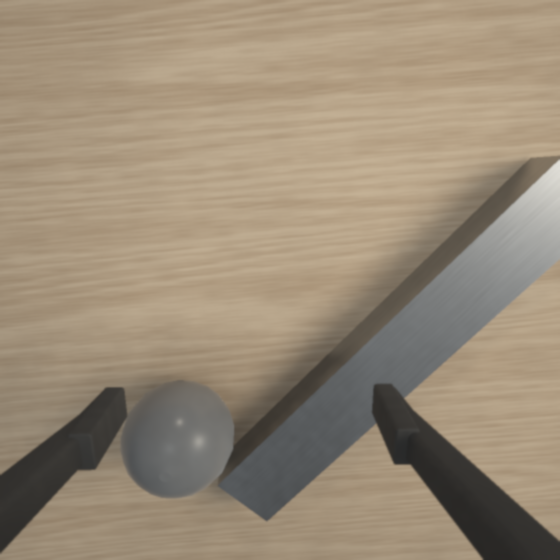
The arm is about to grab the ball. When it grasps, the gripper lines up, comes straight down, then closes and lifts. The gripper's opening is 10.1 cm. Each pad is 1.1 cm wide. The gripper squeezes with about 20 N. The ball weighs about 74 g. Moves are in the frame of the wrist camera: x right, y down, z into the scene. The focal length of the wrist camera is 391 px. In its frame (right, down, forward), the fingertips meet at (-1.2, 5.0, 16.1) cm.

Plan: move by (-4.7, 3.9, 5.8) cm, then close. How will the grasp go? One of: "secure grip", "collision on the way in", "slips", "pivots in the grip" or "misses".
secure grip

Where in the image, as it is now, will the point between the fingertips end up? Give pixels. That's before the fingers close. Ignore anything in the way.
(174, 438)

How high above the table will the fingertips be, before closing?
3.4 cm
